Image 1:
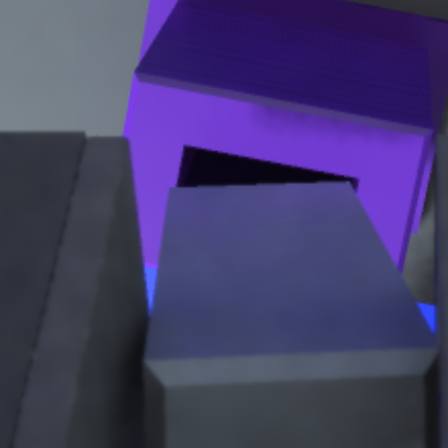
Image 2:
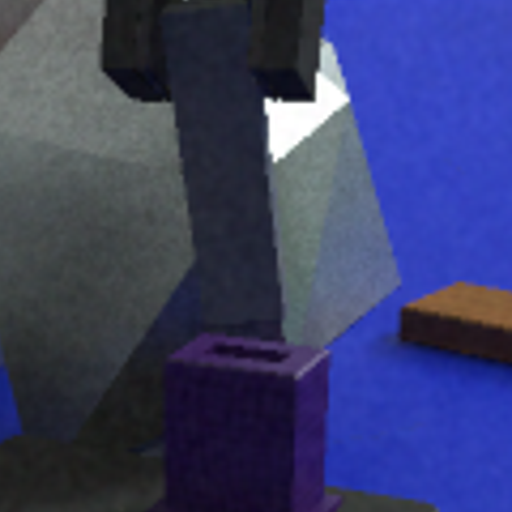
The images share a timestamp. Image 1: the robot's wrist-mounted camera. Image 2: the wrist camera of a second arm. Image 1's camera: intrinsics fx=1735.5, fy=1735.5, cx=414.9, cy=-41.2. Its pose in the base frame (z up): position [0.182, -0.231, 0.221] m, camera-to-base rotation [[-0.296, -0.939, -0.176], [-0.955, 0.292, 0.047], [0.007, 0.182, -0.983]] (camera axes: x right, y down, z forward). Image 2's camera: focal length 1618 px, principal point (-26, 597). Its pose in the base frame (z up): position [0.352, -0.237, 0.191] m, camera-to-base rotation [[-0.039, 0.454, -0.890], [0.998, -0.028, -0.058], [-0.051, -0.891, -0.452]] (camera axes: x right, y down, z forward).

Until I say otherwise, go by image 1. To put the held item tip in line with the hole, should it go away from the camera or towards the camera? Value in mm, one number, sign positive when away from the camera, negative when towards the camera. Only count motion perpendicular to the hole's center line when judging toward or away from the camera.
0.2
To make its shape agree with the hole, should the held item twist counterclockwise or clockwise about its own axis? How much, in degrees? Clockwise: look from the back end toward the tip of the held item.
12° clockwise
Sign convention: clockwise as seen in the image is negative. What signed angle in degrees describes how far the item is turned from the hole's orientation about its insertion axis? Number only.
12
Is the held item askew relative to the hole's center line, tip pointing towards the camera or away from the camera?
Away
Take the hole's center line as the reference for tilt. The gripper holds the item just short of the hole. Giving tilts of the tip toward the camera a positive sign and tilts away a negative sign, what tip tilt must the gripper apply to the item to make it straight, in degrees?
+11°
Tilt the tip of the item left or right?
Right
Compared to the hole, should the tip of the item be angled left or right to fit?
Right.
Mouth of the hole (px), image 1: (265, 196)
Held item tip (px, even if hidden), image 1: (259, 217)
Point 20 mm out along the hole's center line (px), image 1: (232, 329)
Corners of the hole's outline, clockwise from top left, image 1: (183, 144), (359, 178), (345, 247), (171, 213)
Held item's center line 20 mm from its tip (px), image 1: (273, 291)
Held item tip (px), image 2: (247, 321)
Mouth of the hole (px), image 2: (247, 353)
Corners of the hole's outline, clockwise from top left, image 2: (202, 353), (216, 343), (293, 352), (280, 363)
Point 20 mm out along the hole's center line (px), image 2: (251, 195)
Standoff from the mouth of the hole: 4.2 mm
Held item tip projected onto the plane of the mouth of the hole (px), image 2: (247, 353)
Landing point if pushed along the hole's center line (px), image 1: (265, 193)
